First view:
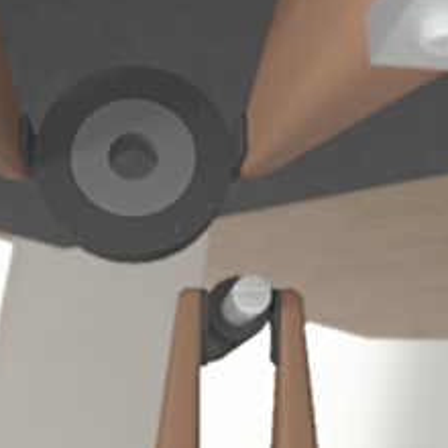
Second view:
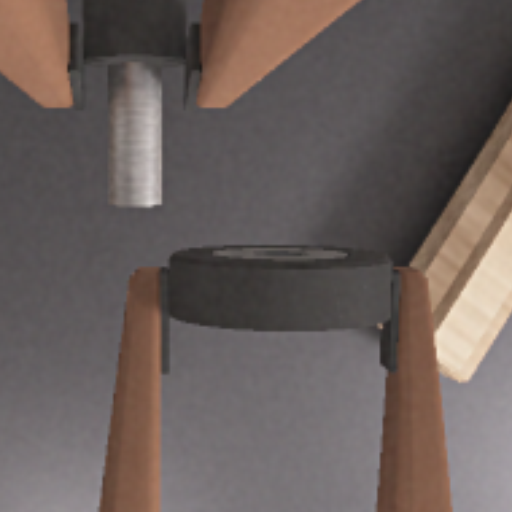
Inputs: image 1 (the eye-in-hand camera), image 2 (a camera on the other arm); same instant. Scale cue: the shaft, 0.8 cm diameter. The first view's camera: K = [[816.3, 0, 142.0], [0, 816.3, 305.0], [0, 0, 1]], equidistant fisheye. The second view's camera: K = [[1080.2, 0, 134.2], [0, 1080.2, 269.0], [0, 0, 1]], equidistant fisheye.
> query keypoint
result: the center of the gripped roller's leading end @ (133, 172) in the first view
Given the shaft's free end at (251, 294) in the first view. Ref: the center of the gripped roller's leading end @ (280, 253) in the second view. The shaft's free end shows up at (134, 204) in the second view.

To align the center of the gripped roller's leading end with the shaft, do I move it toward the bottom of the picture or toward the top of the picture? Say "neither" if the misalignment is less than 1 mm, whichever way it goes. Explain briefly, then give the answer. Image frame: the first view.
Leading end at (133, 172), shaft at (251, 294)
Gap along the axis ≈ 9.1 mm
Pushed straight on, it lands at (133, 185)
Its miss has a component of 108.7 px toward the top of the picture
Scale that way ≈ 4.68 px/mm
Offset = 108.7 / 4.68 = 23.2 mm
So: Down
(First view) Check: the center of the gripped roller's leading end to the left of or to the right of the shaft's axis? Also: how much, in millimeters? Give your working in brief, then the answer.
Leading end at (133, 172), shaft at (251, 294)
Gap along the axis ≈ 9.1 mm
Pushed straight on, it lands at (133, 185)
Its miss has a component of 117.7 px to the left
Scale that way ≈ 4.79 px/mm
Offset = 117.7 / 4.79 = 24.6 mm
So: Left, 24.6 mm
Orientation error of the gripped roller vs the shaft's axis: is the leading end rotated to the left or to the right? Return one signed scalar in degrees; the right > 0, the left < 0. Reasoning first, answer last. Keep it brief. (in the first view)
Leading end at (133, 172)
10 mm back along its center line: (133, 156)
If it were straight, that would be at (133, 156)
The difference has a component of 0.0 px to the right
At about 5.32 px/mm, that's 0.0 / 5.32 = 0.0 mm
Its back end leans asin(0.0 / 10) = 0° that way
So: 0
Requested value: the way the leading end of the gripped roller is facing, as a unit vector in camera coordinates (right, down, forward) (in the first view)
[-0.01, 0.14, 0.99]
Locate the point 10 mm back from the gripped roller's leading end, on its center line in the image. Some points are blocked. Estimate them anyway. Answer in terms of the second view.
(279, 312)
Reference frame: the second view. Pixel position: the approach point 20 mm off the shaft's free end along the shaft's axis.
(134, 340)
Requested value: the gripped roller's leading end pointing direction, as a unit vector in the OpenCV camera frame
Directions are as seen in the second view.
[0.00, -0.99, -0.10]
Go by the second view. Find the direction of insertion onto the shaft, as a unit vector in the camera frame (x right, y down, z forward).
[0.00, -0.99, -0.10]
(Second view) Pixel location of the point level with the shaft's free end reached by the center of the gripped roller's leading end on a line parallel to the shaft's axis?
(281, 199)
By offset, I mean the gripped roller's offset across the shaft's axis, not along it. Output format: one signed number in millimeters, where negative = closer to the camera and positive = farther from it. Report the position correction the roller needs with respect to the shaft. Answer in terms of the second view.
-24.9
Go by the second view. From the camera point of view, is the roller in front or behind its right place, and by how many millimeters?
Behind, 24.9 mm
